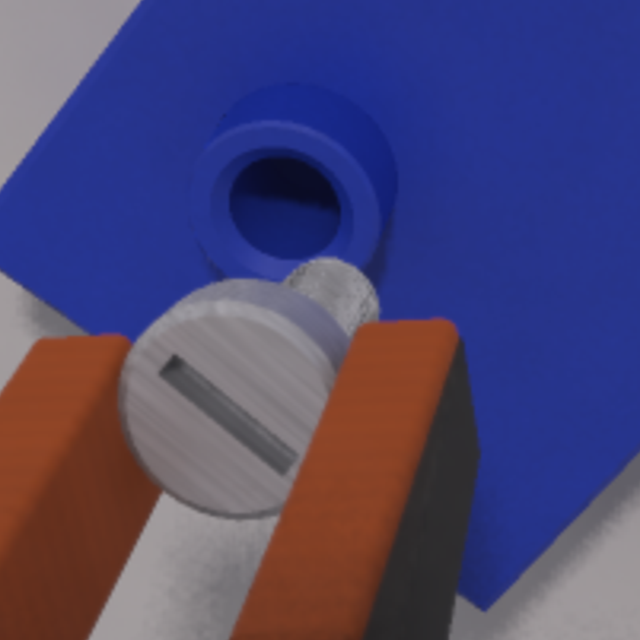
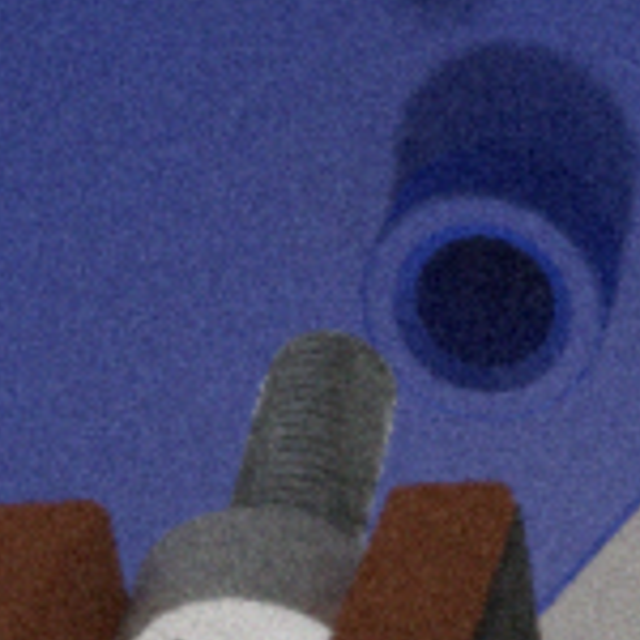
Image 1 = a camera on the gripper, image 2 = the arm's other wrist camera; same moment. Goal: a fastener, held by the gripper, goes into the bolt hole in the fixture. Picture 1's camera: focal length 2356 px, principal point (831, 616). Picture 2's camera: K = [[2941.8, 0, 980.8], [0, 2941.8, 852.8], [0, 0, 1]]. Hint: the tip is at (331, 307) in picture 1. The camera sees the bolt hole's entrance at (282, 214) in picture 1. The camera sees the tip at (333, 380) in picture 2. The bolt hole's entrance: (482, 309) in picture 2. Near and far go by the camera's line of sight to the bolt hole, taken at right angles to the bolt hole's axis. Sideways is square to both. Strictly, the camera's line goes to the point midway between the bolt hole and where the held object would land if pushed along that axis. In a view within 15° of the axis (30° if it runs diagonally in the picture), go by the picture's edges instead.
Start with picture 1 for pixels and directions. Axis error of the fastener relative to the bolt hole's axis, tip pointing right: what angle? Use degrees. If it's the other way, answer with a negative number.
6
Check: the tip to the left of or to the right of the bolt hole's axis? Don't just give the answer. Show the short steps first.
Tip at (331, 307), bolt hole at (282, 214)
Gap along the axis ≈ 15.3 mm
Pushed straight in, it lands at (364, 230)
Its miss has a component of 81.5 px right
Scale that way ≈ 12.44 px/mm
Offset = 81.5 / 12.44 = 6.6 mm
Answer: right
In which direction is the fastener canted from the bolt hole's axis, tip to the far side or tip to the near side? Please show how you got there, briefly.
If it were straight, the fastener would be seen about 27° from end-on
It's seen about 19° from end-on
Its back end leans 27 - 19 = 8° to the near side, so its tip points to the far side
Answer: far side
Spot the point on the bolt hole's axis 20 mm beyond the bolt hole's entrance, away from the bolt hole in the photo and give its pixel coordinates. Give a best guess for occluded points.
(228, 315)
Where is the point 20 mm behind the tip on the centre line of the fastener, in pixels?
(268, 374)
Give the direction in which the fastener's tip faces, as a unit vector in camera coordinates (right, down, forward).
[0.02, -0.36, 0.93]
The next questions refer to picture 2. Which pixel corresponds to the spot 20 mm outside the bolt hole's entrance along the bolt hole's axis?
(433, 433)
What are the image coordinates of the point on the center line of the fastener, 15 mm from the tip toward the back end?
(295, 527)
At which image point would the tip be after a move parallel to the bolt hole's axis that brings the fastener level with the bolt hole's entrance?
(378, 289)
